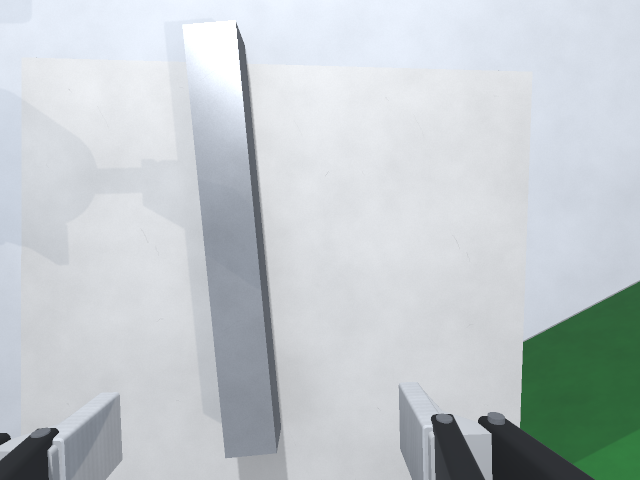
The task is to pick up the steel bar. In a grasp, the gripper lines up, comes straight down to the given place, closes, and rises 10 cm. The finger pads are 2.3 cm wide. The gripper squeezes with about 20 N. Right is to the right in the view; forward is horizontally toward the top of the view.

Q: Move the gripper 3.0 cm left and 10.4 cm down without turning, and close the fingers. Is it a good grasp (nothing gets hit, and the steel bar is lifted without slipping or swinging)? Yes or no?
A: No
